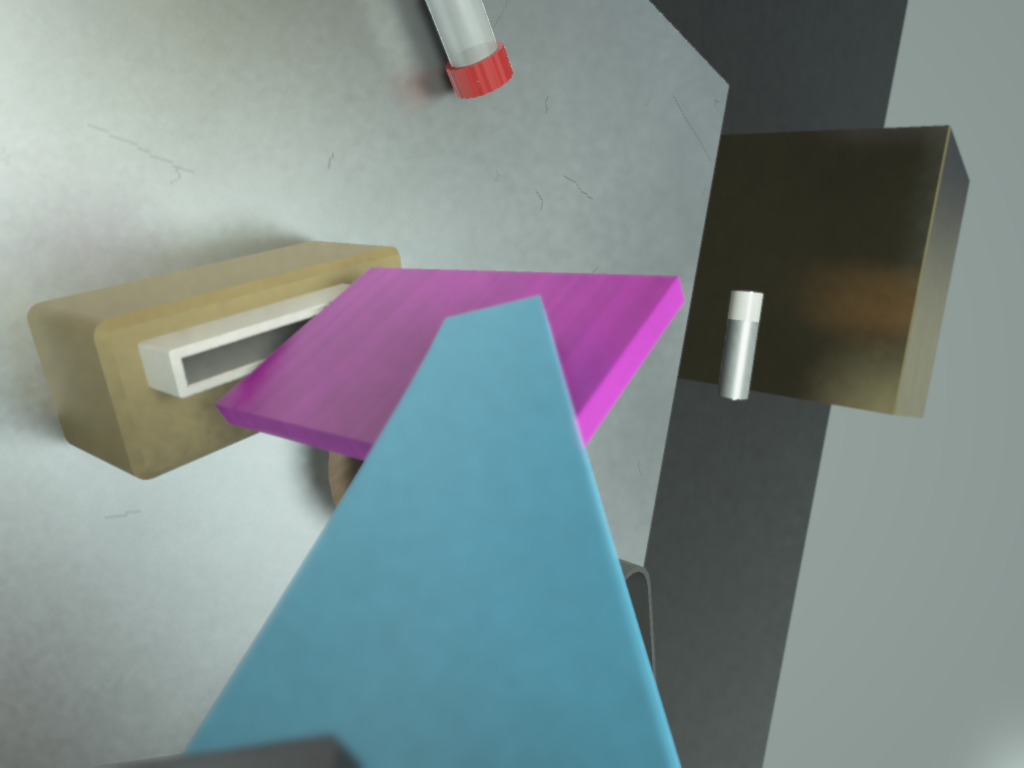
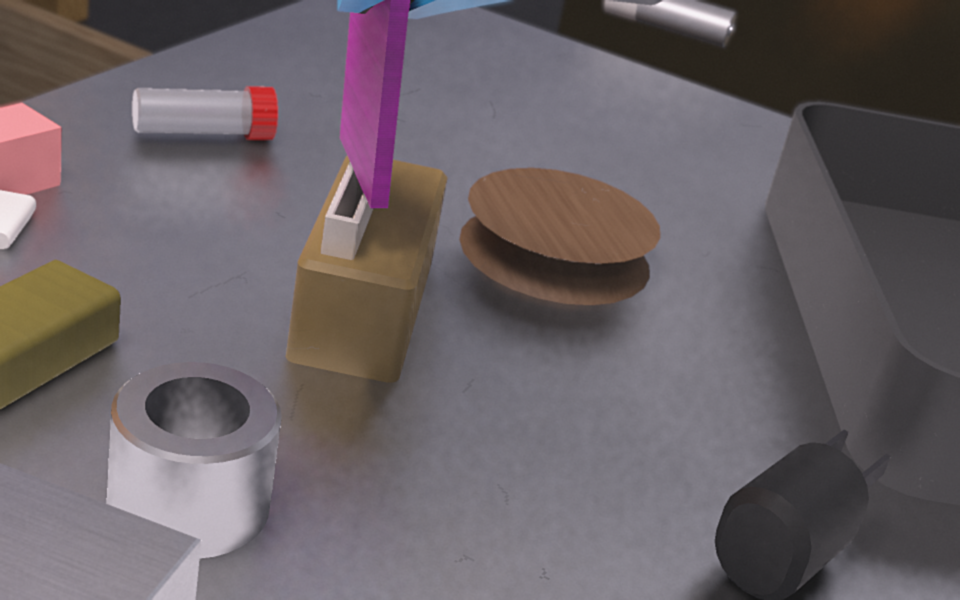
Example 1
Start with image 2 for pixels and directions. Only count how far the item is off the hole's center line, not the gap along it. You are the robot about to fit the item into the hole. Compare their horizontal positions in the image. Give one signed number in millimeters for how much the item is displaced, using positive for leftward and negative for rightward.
-0.8 mm
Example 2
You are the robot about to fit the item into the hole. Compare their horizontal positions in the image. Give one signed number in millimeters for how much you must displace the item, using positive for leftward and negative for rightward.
+0.8 mm
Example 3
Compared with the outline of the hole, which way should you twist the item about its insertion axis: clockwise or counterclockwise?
Twist it clockwise.
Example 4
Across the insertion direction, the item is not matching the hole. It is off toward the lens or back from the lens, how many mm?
Back from the lens, 1.5 mm.
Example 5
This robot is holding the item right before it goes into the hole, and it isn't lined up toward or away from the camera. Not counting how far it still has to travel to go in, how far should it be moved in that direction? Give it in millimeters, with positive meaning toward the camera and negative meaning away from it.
+1.5 mm
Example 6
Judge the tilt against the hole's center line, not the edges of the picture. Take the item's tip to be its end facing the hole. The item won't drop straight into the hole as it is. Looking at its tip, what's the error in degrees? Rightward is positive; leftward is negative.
+2.8°
